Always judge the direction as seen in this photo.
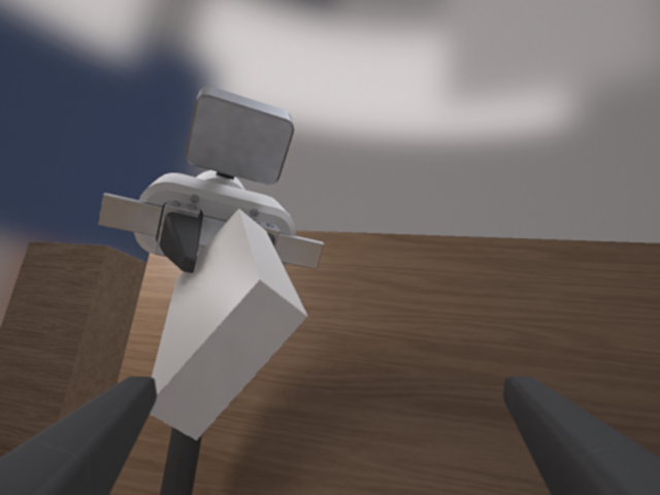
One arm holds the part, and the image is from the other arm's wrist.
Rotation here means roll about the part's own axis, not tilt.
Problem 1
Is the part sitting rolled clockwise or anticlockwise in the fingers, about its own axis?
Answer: clockwise
